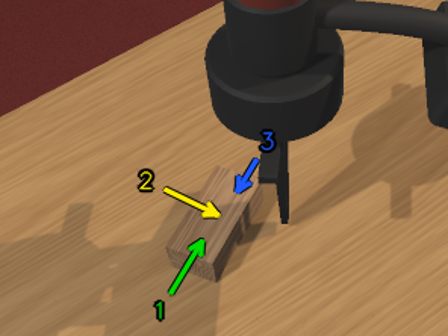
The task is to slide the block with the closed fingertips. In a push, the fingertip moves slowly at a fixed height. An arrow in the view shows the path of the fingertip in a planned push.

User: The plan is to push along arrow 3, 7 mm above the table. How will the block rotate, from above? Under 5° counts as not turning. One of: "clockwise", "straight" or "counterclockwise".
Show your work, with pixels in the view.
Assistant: The push goes from (256, 160) to (238, 190).
In the view, it goes mostly down.
The center of mass is at (216, 222). Projected to the push's height, it's at (217, 226).
The push's line passes through the center of mass.
Pushing down, through the center of mass, slides it with almost no turn.
Answer: straight
